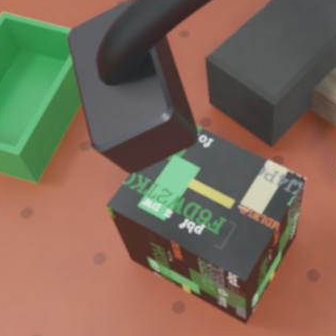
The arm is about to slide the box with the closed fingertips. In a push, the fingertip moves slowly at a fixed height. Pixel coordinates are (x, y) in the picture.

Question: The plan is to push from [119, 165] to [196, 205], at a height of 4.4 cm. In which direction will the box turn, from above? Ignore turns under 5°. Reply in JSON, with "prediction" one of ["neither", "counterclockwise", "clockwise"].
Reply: {"prediction": "neither"}
